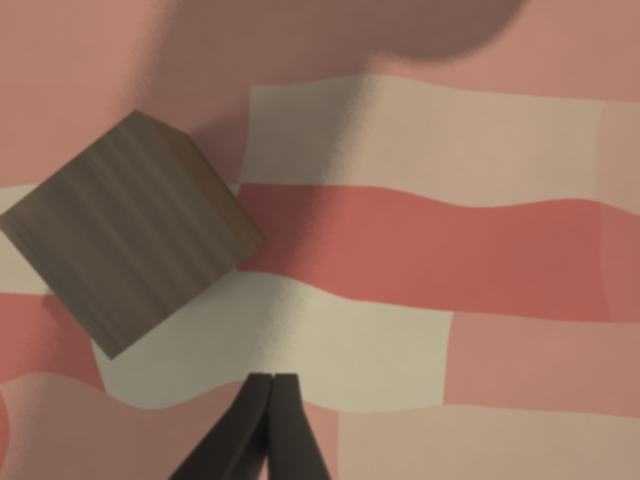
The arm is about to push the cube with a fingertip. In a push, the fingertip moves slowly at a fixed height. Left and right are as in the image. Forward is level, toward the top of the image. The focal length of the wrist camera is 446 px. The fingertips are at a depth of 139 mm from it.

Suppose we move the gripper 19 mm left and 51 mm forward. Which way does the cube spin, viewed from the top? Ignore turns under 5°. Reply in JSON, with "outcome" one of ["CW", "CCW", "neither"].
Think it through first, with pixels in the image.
The push goes from (273, 398) to (206, 237).
In the image, it goes mostly up.
The center of mass is at (154, 231). Projected to the push's height, it's at (141, 234).
The push's line passes right of the center of mass.
Pushing up, right of the center of mass, turns it counterclockwise.
Answer: {"outcome": "CCW"}
